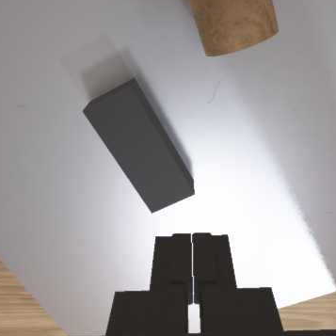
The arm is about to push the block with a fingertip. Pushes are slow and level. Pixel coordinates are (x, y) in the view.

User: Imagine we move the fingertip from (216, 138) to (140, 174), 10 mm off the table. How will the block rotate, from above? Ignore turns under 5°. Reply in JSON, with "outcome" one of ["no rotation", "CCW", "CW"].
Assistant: {"outcome": "CW"}
